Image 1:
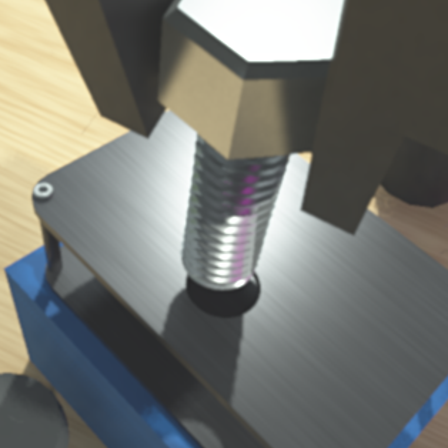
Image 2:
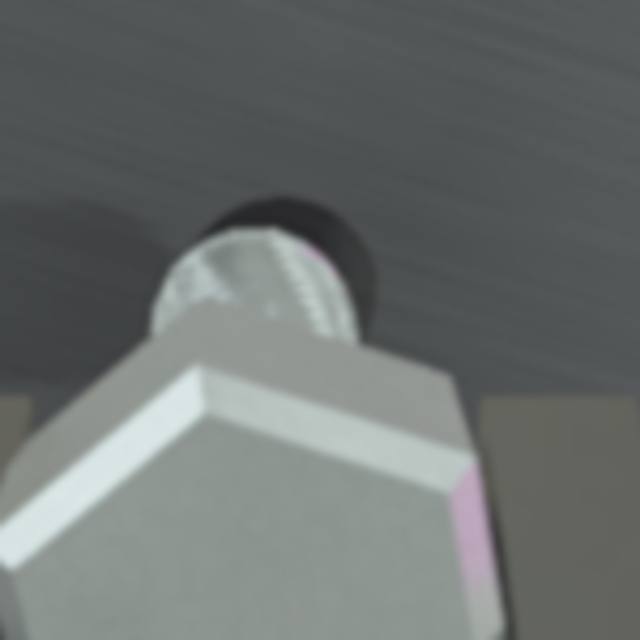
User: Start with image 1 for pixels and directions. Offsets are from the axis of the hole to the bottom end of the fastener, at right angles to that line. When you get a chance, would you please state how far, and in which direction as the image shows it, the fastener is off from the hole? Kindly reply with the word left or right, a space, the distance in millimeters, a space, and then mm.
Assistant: left 2.7 mm

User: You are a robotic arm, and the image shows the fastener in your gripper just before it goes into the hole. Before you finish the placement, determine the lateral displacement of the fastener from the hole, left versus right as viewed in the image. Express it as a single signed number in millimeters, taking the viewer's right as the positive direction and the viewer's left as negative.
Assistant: -2.7 mm

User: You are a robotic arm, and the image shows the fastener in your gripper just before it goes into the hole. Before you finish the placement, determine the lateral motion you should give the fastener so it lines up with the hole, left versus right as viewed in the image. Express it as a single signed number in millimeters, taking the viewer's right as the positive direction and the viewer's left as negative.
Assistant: +2.7 mm
